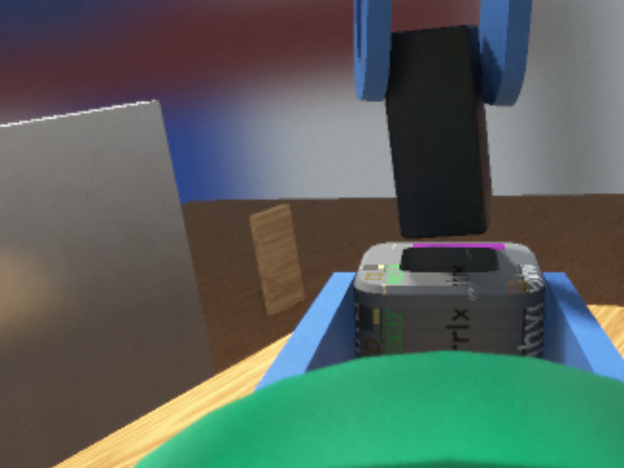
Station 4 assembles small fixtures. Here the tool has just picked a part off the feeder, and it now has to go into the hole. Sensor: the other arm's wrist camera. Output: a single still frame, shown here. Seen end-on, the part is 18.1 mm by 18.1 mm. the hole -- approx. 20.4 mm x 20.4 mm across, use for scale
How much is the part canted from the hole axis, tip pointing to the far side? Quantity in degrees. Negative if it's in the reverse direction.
0

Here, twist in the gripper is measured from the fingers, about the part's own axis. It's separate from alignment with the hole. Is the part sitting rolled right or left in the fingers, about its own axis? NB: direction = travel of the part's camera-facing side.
Left

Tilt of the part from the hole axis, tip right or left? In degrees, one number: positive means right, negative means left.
+6

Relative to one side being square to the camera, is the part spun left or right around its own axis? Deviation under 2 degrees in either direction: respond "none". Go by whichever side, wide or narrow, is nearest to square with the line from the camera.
Left

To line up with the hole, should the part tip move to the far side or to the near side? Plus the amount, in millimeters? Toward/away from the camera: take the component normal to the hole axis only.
Near side, 5.6 mm

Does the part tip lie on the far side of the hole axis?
Yes

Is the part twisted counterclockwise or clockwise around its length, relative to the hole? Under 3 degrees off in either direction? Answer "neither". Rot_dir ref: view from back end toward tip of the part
Clockwise
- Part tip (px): (449, 227)
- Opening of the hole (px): (449, 258)
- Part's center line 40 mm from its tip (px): (429, 33)
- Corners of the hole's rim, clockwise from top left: (403, 247), (495, 247), (500, 271), (398, 271)
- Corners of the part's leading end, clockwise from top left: (417, 221), (491, 216), (484, 234), (403, 239)
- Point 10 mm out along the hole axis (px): (449, 212)
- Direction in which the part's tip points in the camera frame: [0.10, 0.95, 0.31]
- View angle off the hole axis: 75 degrees
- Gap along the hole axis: 5.5 mm
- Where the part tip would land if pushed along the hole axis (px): (449, 252)
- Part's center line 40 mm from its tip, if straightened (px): (449, 32)
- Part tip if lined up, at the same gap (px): (449, 233)
